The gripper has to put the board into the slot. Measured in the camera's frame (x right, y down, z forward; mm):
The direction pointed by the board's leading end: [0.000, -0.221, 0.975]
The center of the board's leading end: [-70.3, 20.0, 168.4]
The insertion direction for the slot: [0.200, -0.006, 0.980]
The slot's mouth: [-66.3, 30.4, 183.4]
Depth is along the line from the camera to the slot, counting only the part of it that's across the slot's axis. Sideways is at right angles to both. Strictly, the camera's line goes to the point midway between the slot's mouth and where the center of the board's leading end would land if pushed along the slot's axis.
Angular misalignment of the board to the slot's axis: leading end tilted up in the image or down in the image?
up
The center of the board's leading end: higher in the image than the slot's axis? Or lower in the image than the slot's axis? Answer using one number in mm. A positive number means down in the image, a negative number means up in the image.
-10.5
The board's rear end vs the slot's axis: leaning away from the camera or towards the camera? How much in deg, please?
8.1° towards
